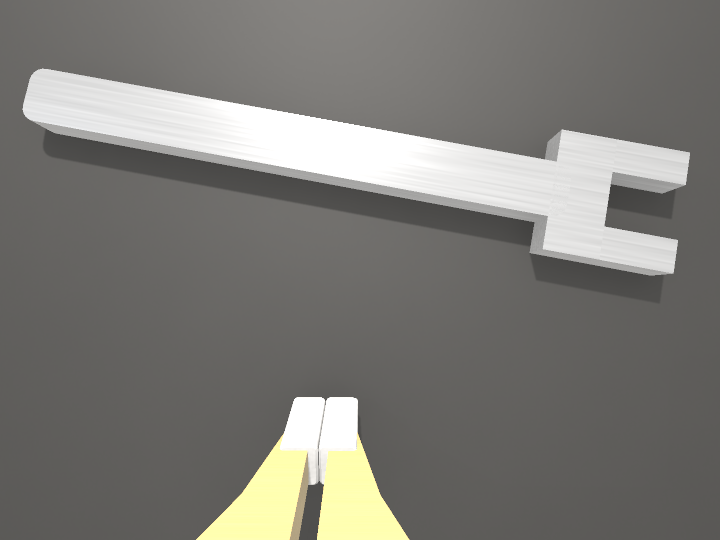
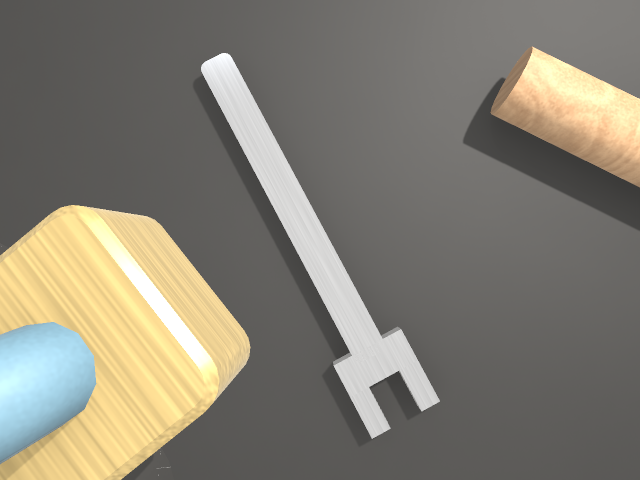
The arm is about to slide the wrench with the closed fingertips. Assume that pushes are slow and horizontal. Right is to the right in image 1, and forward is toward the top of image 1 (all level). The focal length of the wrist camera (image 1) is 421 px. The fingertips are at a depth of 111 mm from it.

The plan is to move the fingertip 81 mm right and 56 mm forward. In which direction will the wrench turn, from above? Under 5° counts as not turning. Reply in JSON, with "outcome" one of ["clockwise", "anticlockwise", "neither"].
{"outcome": "anticlockwise"}

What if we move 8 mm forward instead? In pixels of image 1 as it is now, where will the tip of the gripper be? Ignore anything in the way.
(326, 383)
